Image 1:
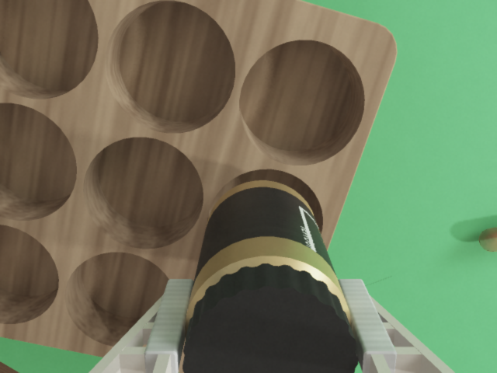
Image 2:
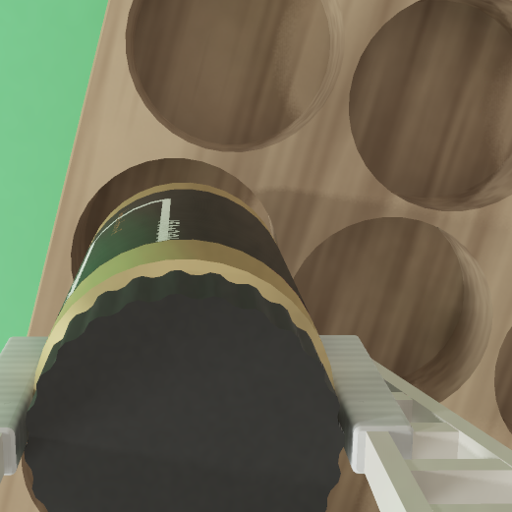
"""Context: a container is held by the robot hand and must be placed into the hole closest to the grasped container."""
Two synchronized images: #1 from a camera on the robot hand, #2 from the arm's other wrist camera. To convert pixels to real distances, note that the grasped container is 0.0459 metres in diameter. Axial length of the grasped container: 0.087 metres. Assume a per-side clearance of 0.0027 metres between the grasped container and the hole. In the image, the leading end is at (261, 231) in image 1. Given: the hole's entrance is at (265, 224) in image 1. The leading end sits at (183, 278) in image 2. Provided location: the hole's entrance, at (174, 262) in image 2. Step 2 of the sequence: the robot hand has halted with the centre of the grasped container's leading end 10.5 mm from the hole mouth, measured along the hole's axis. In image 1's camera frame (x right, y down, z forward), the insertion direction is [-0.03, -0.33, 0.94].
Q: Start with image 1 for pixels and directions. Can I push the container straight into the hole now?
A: No. Tilt the container's back end 2.5° away from the viewer, pivoting on its leading end. Move the container 2.2 mm to the right. Then guide it straight in.
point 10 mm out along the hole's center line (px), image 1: (266, 234)
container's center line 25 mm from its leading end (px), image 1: (263, 257)
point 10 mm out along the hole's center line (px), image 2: (173, 271)
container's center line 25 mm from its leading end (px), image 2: (183, 310)
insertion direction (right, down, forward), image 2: [0.03, -0.19, 0.98]
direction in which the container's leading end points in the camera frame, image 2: [0.00, -0.23, 0.97]
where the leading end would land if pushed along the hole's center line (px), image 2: (184, 268)
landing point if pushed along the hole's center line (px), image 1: (260, 221)
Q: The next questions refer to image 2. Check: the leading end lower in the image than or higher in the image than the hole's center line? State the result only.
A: lower
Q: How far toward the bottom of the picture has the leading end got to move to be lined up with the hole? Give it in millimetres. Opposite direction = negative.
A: -1.5
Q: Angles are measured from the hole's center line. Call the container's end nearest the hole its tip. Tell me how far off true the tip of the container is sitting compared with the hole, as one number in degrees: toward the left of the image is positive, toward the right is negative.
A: 1.6°
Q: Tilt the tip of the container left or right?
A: Right
